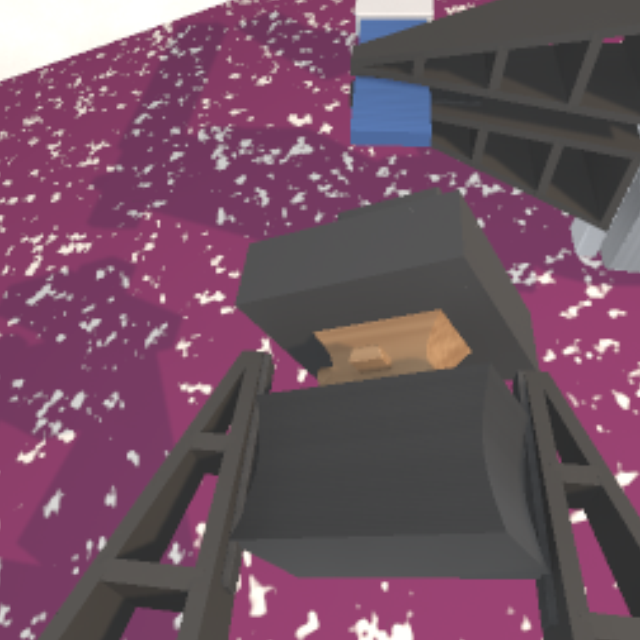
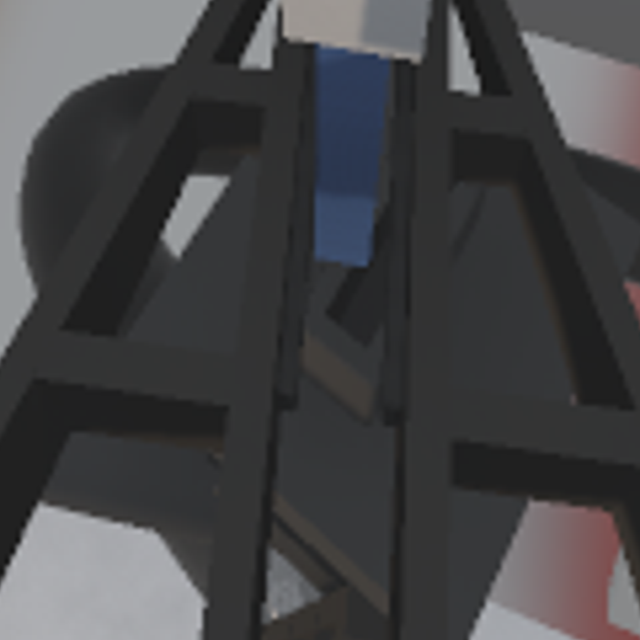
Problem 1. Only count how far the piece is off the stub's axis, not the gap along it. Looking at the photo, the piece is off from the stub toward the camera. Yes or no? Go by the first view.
No
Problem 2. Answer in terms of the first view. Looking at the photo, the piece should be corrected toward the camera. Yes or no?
Yes
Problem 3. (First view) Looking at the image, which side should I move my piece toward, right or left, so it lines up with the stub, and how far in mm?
Left, 1.4 mm
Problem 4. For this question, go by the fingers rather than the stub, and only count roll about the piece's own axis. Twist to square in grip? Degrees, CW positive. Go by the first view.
+25.3°
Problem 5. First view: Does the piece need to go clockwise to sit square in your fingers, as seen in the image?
Yes
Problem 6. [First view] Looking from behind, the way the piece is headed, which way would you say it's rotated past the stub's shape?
Counterclockwise.
